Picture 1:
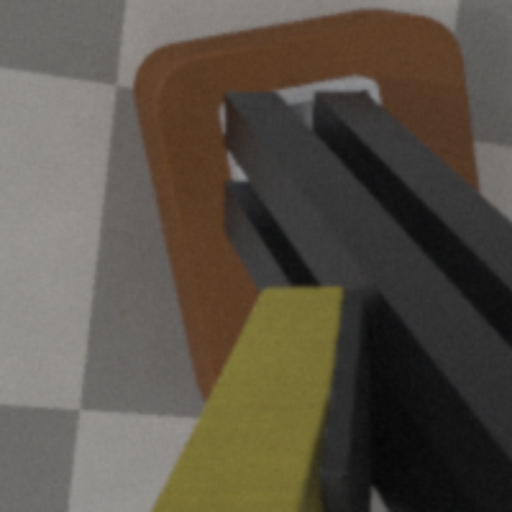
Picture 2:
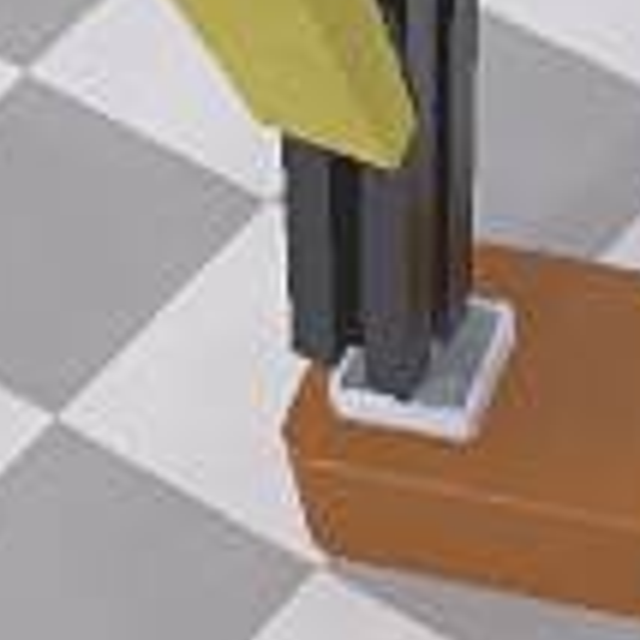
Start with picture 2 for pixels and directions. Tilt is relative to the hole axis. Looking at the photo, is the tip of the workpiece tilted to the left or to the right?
To the left.
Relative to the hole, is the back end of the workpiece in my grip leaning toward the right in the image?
Yes
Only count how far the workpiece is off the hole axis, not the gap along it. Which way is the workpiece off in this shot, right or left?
It's off to the left.
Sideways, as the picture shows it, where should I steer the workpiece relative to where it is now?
Further right
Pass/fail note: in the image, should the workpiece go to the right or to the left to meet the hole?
To the right
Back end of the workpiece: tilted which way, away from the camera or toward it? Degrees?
Toward the camera, 5°
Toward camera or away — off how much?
2.5 mm toward the camera.
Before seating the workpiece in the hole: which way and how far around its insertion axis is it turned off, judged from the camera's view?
clockwise 10°
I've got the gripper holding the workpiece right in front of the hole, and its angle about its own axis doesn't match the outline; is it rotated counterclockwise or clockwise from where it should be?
It's rotated 10° clockwise from where it should be.
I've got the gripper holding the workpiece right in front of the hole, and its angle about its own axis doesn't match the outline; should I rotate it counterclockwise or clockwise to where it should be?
Rotate it 10° counterclockwise.
